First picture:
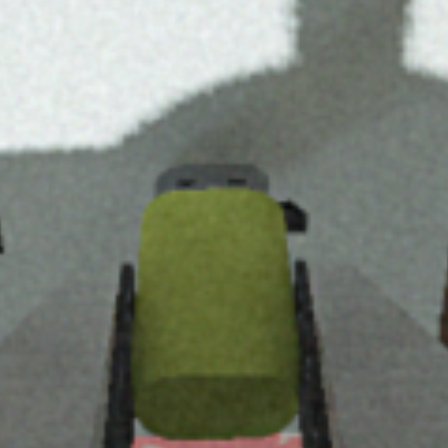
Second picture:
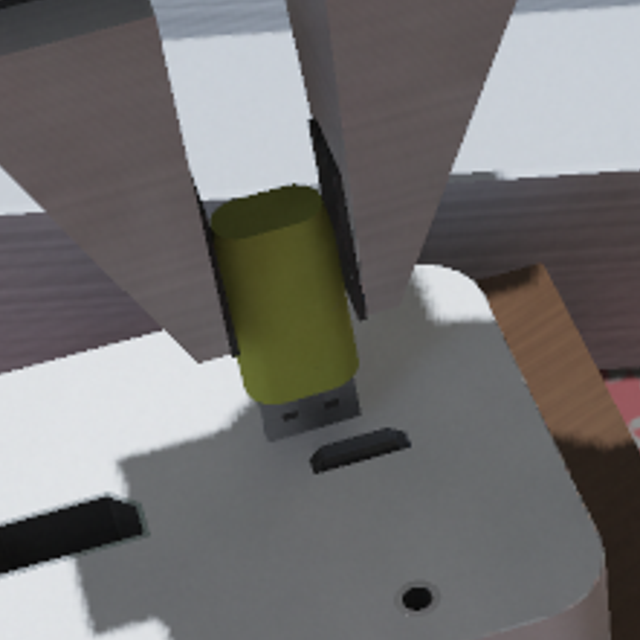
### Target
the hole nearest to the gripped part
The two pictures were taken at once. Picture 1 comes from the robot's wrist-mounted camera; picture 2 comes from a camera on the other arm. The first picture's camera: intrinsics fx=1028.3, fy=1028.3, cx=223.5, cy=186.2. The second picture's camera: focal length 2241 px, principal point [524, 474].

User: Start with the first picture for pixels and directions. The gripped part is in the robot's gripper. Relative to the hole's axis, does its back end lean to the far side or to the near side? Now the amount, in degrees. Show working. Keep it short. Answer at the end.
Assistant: If it were straight, the gripped part would be seen about 32° from end-on
It's seen about 33° from end-on
Its back end leans 33 - 32 = 1° to the far side, so its tip points to the near side
Final answer: Far side, 1°

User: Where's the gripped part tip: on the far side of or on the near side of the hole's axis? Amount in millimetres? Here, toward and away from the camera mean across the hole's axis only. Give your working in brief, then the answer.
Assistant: The first picture: tip at [212, 178], hole at [251, 218]
The second picture: tip at [311, 420], hole at [358, 448]
Let g be the gap along the axis, d the offset away from the first picture's camera, and s the offset to the right in the first picture
s ≈ -4.7 mm
In the first picture it looks -5.4 mm out along the axis: 0.57 g + 0.82 d + 0.03 s = -5.4
In the second picture it looks 5.3 mm out along the axis: 0.71 g - 0.69 d + 0.14 s = 5.3
Solving: g = 1.3 mm, d = -7.3 mm
Final answer: Near side, 7.3 mm

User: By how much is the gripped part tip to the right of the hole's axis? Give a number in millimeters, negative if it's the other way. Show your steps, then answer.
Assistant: Tip at [212, 178], hole at [251, 218]
Gap along the axis ≈ 1.2 mm
Pushed straight in, it lands at [211, 173]
Its miss has a component of 36.4 px left
Scale that way ≈ 7.78 px/mm
Offset = 36.4 / 7.78 = 4.7 mm
Final answer: -4.7
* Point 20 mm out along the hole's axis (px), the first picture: [261, 317]
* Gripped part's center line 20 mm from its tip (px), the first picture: [213, 277]
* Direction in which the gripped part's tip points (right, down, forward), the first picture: [-0.02, -0.55, 0.84]
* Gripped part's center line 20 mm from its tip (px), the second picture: [289, 319]
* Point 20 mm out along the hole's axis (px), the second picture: [340, 347]
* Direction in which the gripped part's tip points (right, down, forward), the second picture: [0.08, 0.68, 0.73]
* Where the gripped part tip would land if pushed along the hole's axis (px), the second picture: [312, 426]
